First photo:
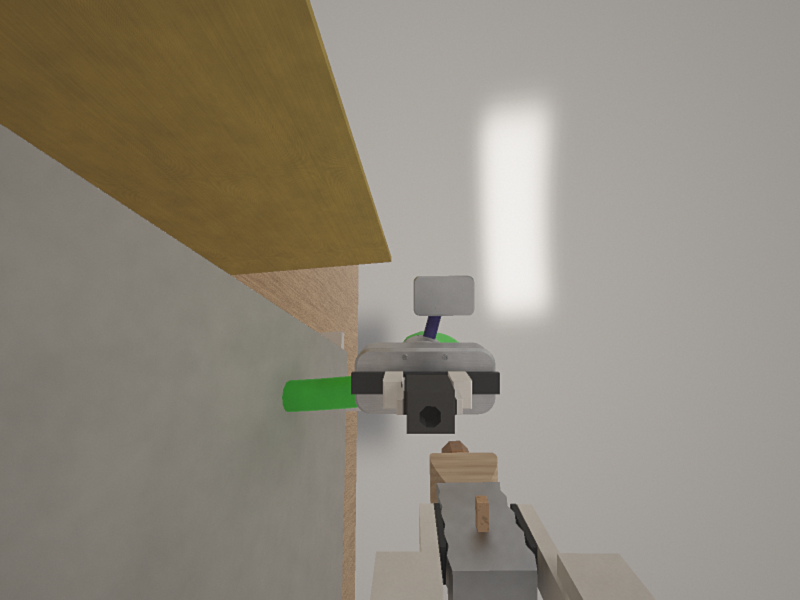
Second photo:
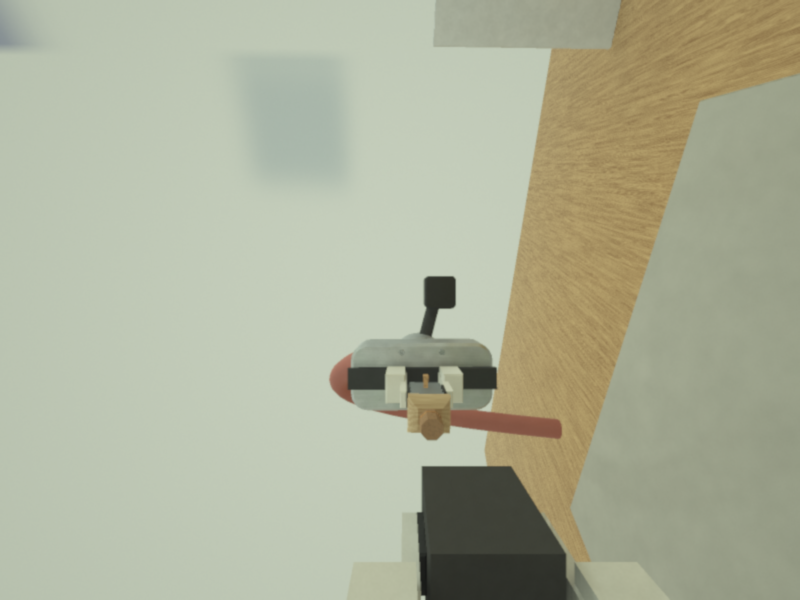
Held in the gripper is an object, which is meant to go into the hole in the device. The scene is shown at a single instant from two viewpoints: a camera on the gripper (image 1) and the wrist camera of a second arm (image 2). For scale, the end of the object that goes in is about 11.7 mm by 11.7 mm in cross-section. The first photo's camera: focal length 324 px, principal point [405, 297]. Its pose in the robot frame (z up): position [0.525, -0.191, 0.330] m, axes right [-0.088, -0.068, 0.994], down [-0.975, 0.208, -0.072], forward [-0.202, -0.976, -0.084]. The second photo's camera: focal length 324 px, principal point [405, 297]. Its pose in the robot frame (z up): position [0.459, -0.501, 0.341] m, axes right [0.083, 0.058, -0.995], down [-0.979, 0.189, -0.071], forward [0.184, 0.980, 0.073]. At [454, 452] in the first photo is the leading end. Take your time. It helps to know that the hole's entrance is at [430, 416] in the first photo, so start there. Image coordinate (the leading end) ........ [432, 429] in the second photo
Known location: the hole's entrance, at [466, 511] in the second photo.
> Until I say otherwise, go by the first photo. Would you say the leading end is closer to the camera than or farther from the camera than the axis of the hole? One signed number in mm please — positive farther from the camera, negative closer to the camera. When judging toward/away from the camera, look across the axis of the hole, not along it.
-4
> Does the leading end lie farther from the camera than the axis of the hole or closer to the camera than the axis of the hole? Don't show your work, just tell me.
closer
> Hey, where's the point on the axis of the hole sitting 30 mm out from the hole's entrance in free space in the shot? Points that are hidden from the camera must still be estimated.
[434, 438]
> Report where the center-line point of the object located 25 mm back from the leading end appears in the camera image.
[463, 485]
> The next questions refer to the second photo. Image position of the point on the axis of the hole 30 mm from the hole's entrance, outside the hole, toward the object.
[453, 466]
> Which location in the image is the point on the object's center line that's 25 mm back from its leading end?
[428, 412]
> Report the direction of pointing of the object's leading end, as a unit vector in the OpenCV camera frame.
[0.00, 0.00, -1.00]
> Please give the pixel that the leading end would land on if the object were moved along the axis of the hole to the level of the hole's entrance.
[445, 496]
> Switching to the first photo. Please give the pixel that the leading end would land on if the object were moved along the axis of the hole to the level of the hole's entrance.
[441, 408]
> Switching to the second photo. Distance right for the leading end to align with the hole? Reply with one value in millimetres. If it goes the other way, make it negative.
+6
